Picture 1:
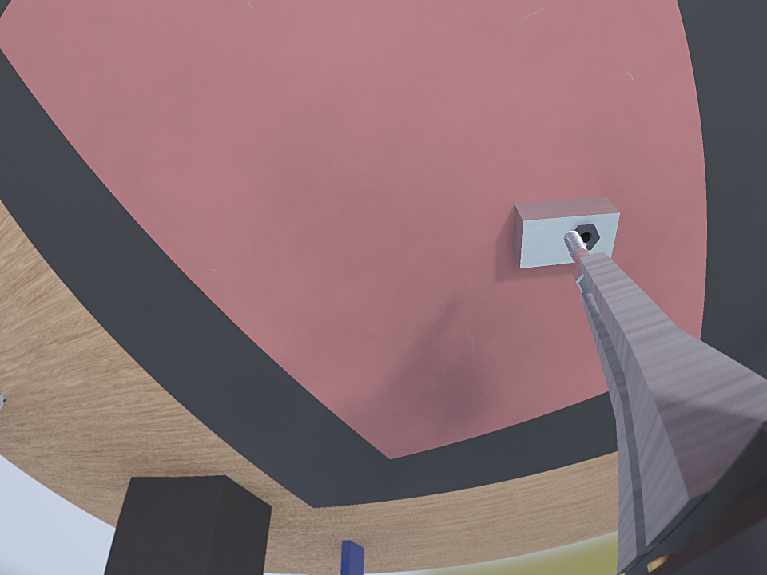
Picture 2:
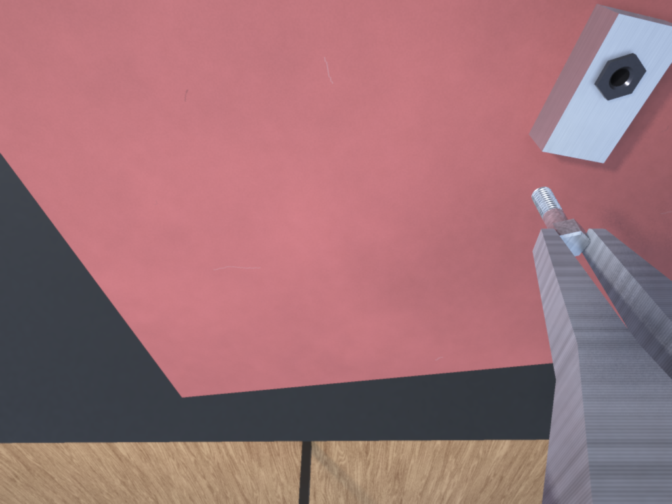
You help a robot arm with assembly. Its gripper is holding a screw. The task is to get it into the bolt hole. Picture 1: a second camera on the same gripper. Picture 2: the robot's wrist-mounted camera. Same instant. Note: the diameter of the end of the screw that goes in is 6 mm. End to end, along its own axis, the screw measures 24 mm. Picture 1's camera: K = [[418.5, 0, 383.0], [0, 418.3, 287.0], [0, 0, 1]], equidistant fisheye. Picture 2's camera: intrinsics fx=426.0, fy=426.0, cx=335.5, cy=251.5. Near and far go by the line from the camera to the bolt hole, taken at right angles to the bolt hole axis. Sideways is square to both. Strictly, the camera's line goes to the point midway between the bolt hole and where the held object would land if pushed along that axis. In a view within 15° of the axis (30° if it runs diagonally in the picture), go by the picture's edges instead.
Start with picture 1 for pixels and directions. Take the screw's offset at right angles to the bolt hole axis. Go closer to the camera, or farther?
Farther.
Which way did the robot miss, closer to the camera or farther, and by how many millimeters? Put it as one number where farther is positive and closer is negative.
-42.7 mm
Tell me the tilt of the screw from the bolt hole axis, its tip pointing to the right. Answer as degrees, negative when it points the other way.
3
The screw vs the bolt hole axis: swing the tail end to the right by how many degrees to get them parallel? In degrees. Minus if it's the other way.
3
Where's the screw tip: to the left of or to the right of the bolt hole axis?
left
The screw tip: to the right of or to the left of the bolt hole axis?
left
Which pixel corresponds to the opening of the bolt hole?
(585, 239)
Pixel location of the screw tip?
(571, 237)
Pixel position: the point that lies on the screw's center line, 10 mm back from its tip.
(579, 254)
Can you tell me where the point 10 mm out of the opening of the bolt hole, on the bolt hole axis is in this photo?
(593, 251)
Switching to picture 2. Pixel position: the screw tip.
(541, 194)
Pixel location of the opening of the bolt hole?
(621, 78)
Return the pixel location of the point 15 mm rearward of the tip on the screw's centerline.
(558, 225)
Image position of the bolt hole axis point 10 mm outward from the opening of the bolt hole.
(636, 88)
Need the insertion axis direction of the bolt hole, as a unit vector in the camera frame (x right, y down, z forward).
[0.00, -0.65, 0.76]
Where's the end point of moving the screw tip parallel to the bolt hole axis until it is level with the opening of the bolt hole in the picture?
(500, 134)
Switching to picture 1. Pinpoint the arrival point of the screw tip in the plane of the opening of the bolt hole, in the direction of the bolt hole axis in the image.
(535, 181)
